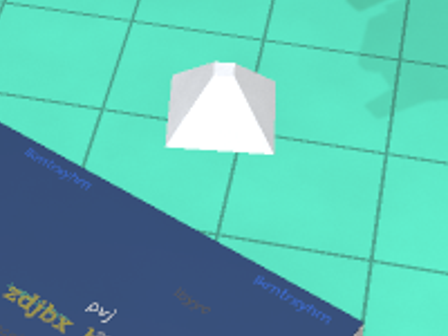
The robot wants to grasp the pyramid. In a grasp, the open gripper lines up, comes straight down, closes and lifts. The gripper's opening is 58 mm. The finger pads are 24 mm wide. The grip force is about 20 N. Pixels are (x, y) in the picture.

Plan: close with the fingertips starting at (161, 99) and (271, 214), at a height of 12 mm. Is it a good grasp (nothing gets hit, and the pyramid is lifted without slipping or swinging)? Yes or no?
No
